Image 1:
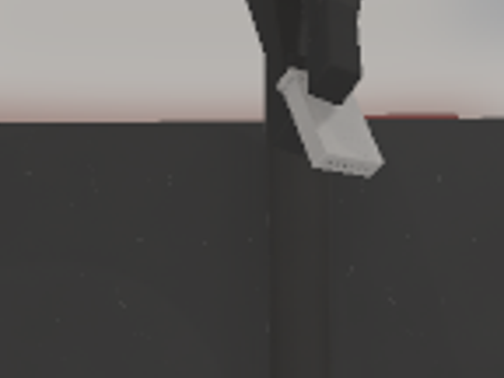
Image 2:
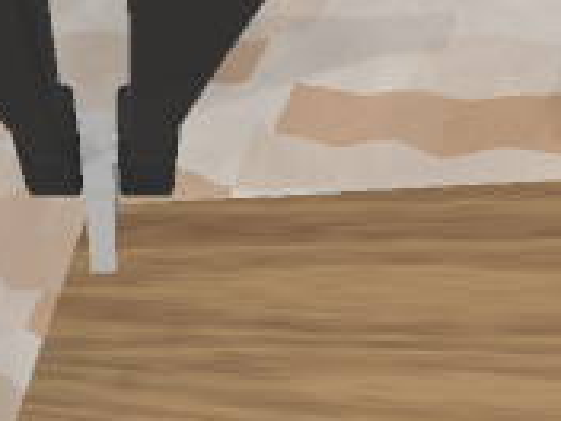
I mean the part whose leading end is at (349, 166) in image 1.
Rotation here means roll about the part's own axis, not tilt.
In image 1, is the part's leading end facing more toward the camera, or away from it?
toward
